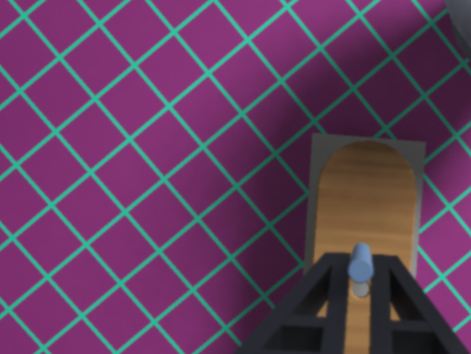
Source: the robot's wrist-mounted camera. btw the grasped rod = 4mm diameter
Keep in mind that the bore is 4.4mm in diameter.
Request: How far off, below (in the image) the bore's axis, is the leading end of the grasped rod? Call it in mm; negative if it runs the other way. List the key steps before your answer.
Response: Tip at (361, 251), bore at (360, 289)
Gap along the axis ≈ 10.9 mm
Pushed straight in, it lands at (360, 250)
Its miss has a component of 39.6 px toward the top of the picture
Scale that way ≈ 3.97 px/mm
Offset = 39.6 / 3.97 = 10.0 mm
Final answer: -10.0
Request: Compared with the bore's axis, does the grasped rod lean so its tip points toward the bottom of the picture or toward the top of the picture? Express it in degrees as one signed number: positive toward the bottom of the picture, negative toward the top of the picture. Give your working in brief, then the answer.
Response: Tip at (361, 251)
50 mm back along its center line: (360, 268)
If it were straight, that would be at (366, 259)
The difference has a component of 8.8 px toward the bottom of the picture
At about 5.97 px/mm, that's 8.8 / 5.97 = 1.5 mm
Its back end leans asin(1.5 / 50) = 2° that way, so its tip points toward the top of the picture
Final answer: -2
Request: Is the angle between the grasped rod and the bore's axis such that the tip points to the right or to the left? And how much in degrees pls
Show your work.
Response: Tip at (361, 251)
50 mm back along its center line: (360, 268)
If it were straight, that would be at (366, 259)
The difference has a component of 5.8 px to the left
At about 5.97 px/mm, that's 5.8 / 5.97 = 1.0 mm
Its back end leans asin(1.0 / 50) = 1° that way, so its tip points to the right
Final answer: Right, 1°
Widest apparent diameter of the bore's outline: 17 px
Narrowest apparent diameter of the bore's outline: 17 px
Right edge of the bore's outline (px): (369, 289)
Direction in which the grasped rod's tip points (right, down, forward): [-0.03, -0.11, 0.99]
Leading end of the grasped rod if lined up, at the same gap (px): (361, 293)
